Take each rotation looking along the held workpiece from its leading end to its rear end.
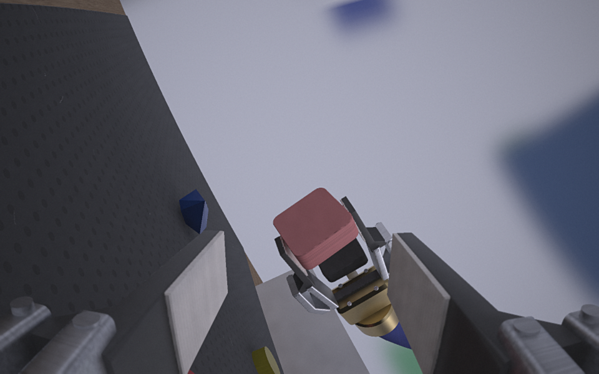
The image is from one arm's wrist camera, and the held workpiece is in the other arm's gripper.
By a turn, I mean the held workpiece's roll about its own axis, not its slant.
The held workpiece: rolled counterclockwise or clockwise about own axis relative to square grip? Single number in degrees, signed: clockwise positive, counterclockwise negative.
-10

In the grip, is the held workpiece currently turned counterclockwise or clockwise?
Counterclockwise
